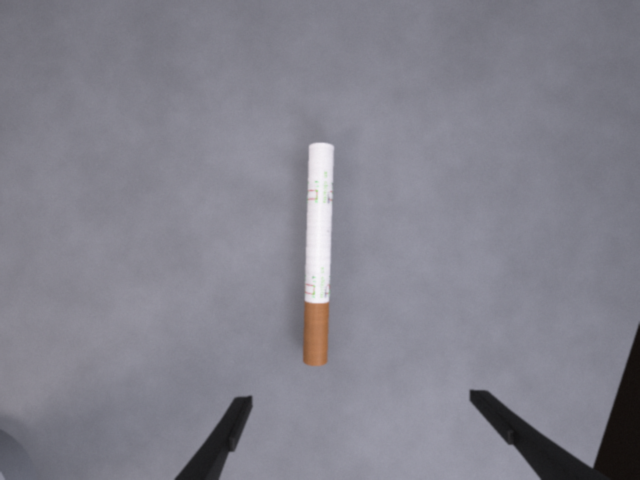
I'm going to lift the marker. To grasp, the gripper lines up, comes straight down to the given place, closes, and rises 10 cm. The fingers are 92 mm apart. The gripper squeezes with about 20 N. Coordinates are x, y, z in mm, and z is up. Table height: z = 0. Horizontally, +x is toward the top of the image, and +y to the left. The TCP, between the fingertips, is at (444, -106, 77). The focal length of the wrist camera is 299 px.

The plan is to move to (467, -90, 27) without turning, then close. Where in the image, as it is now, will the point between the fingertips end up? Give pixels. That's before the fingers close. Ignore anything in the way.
(322, 313)

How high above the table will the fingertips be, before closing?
27 mm

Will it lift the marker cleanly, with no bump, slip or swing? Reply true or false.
false
